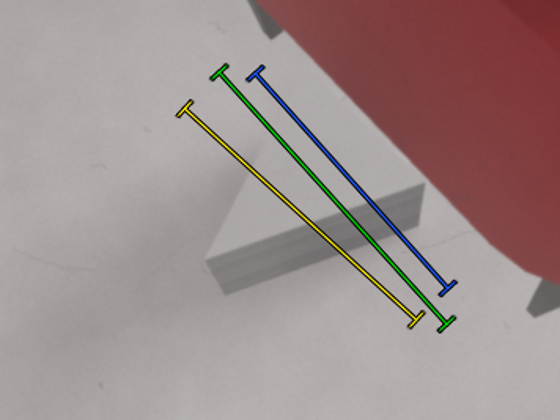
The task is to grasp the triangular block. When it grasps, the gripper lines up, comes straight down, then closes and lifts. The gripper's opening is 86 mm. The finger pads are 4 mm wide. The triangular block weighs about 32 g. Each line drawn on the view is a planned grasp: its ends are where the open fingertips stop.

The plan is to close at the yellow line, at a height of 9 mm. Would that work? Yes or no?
Yes
